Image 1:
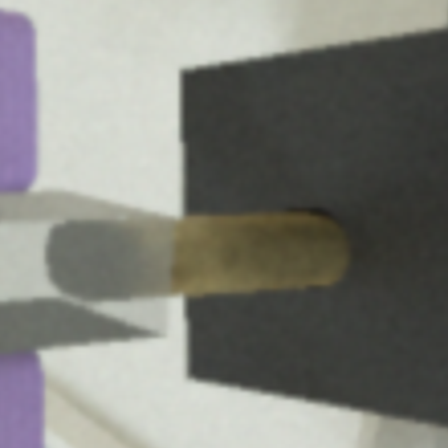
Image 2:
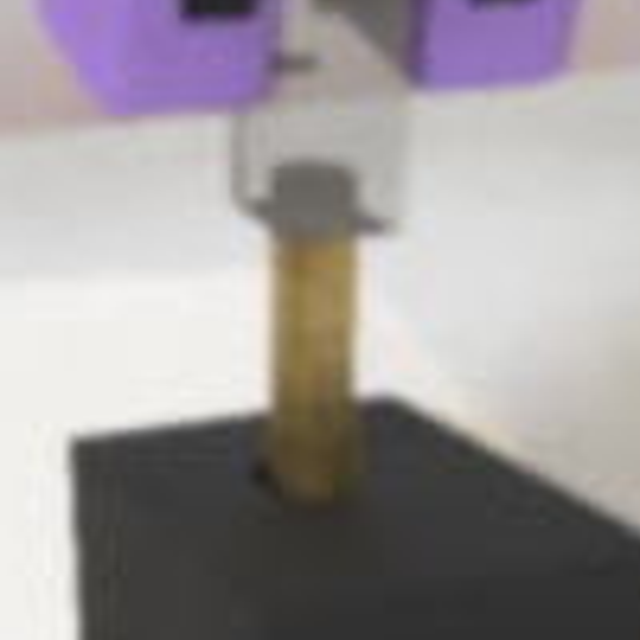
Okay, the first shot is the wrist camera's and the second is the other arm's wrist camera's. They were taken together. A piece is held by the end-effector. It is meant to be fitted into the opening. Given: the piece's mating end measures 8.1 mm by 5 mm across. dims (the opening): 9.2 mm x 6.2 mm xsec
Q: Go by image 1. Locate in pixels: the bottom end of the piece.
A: [314, 247]

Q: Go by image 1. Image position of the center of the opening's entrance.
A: [305, 247]

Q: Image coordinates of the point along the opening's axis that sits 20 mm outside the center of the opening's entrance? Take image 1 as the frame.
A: [85, 260]

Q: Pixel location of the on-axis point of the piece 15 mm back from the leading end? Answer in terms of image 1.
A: [155, 256]

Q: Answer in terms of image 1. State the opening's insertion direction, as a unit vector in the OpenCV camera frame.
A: [0.81, -0.03, 0.59]

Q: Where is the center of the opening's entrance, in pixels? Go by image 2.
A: [302, 478]

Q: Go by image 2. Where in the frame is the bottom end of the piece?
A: [310, 481]

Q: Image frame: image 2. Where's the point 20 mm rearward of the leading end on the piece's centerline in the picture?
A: [313, 194]

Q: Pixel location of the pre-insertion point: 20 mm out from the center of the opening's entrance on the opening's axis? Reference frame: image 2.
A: [303, 193]

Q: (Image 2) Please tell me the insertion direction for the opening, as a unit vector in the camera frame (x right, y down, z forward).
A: [0.03, 0.93, 0.37]

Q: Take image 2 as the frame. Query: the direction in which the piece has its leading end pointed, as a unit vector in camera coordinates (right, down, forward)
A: [0.03, 0.92, 0.38]

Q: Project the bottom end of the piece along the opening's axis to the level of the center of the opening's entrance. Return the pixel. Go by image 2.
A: [310, 484]

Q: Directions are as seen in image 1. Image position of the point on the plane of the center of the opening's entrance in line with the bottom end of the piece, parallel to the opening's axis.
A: [316, 247]

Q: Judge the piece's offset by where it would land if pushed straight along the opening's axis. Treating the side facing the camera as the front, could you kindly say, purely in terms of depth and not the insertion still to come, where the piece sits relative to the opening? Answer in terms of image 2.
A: In front of it

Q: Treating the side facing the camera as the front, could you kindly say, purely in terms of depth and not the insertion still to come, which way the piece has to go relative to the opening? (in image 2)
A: Toward the back

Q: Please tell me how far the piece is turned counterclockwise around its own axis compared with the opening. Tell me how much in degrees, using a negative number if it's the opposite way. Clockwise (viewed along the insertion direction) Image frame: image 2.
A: -8

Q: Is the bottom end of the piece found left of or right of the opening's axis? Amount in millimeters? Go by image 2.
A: 0.5 mm right

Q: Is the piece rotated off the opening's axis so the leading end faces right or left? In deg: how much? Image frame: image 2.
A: 0 deg

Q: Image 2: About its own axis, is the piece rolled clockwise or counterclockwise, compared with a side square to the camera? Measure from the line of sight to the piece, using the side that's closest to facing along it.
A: counterclockwise
